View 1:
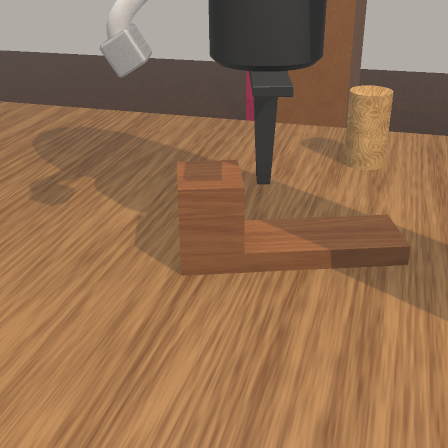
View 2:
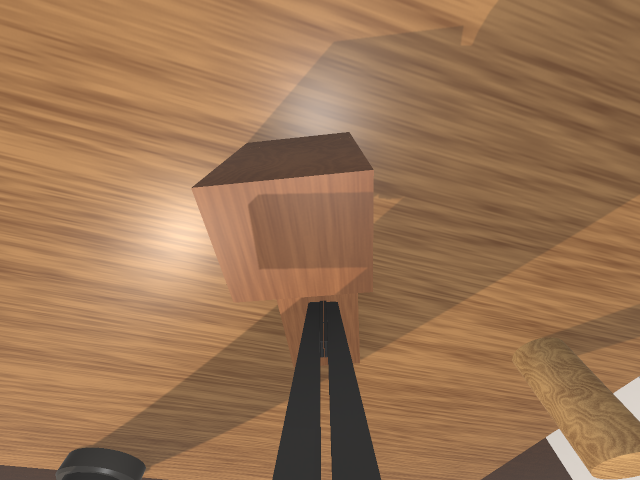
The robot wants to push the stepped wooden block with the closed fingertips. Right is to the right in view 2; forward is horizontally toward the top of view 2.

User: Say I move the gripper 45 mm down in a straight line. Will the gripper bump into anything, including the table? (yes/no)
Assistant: yes
